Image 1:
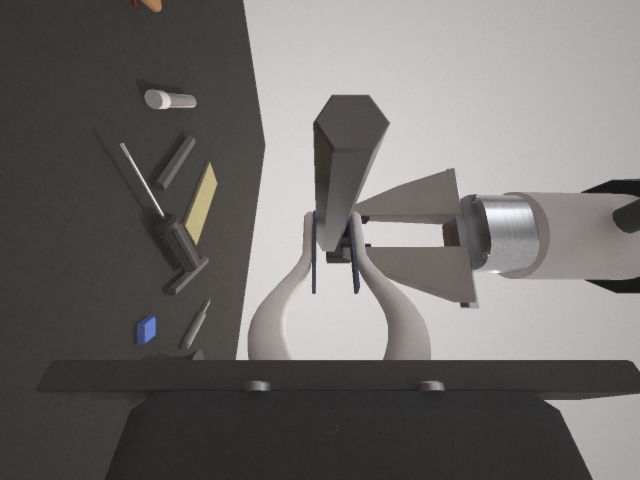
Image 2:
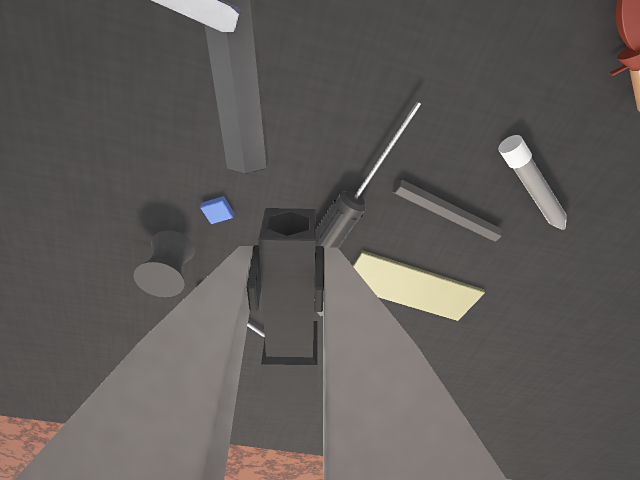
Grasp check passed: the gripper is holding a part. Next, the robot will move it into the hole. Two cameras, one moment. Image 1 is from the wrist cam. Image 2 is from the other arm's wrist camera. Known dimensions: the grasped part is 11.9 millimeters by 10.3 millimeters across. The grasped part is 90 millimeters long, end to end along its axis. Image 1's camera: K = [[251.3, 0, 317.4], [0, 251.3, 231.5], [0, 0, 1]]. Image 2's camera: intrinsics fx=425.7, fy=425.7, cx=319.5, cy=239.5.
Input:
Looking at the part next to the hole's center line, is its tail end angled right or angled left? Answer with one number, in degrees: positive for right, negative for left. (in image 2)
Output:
-3
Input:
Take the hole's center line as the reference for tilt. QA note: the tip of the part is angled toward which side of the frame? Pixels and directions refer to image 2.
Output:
Right
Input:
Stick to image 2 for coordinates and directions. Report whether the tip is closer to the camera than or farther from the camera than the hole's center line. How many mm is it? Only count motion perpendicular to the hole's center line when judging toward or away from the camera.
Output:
Farther, 8.5 mm
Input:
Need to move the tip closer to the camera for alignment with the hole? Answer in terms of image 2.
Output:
Yes
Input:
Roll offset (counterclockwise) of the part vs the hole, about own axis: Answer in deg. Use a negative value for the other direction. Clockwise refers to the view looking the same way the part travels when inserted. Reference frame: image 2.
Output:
0
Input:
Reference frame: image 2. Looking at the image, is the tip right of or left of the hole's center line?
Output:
Left
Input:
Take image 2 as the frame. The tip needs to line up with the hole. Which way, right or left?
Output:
Right
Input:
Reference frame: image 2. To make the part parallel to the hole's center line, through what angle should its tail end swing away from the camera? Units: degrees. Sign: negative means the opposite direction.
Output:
3
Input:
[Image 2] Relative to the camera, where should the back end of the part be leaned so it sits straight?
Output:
Away from the camera
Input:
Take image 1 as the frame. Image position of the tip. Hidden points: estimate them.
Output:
(328, 241)
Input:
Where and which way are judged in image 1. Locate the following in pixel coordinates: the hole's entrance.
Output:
(341, 227)
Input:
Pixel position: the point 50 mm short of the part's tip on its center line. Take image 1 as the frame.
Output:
(334, 208)
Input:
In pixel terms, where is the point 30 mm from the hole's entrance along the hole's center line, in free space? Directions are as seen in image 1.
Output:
(343, 208)
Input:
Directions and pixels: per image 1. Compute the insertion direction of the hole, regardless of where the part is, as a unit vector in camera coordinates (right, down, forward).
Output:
[0.05, 0.27, 0.96]
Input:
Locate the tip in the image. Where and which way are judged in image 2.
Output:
(248, 164)
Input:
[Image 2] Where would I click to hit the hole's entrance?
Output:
(288, 222)
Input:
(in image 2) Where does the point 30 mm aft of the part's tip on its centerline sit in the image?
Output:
(233, 44)
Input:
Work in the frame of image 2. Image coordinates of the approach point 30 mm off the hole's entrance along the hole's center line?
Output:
(286, 112)
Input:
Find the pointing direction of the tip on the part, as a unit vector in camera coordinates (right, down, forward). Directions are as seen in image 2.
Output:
[0.01, 0.80, 0.59]
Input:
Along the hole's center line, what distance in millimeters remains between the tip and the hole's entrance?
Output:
13.4 mm
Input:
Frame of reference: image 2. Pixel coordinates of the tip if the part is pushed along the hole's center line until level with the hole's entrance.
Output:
(251, 208)
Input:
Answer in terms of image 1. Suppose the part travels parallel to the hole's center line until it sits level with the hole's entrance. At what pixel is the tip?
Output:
(328, 247)
